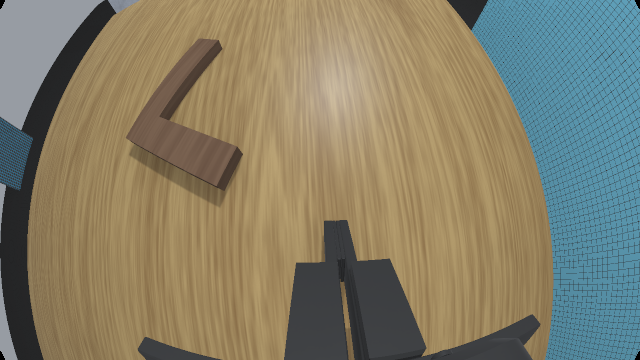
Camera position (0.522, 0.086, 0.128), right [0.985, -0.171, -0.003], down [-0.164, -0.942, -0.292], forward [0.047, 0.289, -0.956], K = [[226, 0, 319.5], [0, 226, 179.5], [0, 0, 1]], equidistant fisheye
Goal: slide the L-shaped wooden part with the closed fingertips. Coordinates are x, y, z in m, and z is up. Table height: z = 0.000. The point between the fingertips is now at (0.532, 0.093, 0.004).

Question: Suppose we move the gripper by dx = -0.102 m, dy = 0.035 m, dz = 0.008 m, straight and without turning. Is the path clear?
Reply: Yes

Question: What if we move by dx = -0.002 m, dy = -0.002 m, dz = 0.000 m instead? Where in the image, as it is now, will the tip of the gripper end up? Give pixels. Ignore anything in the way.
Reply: (332, 234)

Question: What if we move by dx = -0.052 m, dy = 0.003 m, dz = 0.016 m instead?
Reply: (233, 237)

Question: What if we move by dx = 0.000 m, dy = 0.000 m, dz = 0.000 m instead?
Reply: (335, 230)
